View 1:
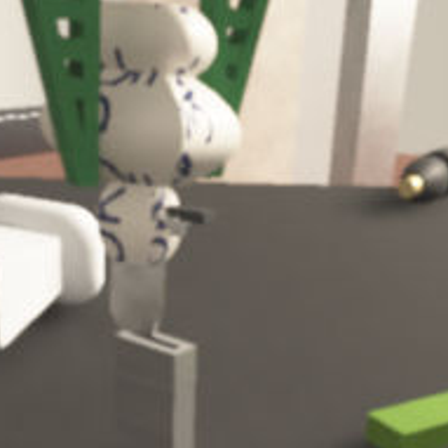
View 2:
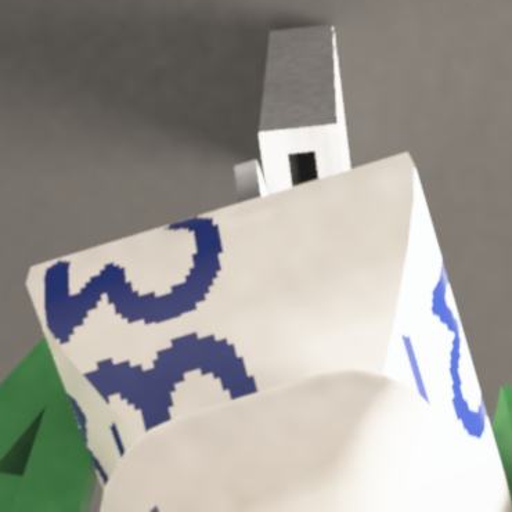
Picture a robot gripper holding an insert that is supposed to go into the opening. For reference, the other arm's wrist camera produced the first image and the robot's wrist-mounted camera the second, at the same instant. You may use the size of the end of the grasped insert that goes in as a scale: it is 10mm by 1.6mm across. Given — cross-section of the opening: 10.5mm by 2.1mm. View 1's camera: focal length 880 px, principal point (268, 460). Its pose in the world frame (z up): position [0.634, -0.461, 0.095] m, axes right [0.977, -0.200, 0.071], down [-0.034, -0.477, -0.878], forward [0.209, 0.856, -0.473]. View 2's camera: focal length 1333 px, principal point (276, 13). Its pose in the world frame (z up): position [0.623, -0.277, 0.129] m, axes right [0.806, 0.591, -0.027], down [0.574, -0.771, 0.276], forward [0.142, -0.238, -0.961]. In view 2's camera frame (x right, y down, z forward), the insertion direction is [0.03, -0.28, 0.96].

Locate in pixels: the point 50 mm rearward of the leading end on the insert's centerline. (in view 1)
(145, 19)
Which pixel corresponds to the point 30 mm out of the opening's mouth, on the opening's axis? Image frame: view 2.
(307, 454)
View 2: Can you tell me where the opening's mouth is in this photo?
(309, 216)
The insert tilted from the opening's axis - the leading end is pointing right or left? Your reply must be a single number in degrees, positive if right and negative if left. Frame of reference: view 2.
-5
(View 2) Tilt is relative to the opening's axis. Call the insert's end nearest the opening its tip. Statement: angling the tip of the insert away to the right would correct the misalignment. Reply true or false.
true
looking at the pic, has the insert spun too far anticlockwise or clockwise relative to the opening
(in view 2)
anticlockwise
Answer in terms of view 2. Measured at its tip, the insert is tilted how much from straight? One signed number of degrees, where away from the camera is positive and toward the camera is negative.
+4°
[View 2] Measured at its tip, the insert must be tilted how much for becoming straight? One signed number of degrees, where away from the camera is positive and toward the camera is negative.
-4°
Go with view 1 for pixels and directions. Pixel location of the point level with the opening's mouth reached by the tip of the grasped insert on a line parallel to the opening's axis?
(135, 342)
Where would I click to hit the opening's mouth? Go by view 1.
(155, 340)
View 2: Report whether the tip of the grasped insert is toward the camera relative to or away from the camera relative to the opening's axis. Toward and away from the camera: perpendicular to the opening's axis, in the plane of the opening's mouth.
Toward
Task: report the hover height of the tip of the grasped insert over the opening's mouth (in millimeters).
2 mm
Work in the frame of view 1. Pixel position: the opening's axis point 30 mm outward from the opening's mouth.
(157, 167)
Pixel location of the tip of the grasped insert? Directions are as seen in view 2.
(263, 208)
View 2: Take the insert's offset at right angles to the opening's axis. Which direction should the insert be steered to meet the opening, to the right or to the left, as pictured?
It should be steered to the right.
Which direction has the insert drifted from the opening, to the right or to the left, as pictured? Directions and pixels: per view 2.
It has drifted to the left.
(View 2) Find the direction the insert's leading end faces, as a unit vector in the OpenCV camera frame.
[-0.06, -0.22, 0.97]
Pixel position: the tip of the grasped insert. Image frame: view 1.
(135, 333)
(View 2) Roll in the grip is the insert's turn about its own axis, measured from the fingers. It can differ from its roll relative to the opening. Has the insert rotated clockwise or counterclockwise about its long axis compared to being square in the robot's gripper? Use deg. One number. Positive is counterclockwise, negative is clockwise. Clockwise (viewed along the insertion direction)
25
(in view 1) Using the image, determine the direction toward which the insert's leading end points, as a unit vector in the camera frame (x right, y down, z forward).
[-0.09, 0.92, 0.38]
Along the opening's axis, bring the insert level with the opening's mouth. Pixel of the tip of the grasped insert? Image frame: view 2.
(263, 198)
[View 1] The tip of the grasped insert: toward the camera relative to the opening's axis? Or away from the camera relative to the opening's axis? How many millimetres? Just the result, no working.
Toward, 1 mm
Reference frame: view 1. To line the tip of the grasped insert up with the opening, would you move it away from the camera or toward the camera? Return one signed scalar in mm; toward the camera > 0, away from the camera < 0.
-1
